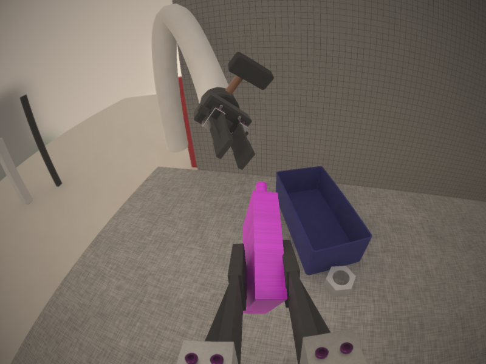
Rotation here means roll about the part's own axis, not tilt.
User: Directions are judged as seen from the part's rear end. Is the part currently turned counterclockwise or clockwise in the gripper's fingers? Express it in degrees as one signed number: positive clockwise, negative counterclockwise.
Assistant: 13
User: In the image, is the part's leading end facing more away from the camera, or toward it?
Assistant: away
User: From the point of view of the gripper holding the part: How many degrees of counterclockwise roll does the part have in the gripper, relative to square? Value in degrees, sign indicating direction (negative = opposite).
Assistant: -13
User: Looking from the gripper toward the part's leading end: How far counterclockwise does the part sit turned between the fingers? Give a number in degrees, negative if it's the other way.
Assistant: -13
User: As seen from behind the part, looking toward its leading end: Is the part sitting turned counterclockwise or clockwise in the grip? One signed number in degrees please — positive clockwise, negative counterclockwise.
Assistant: 13
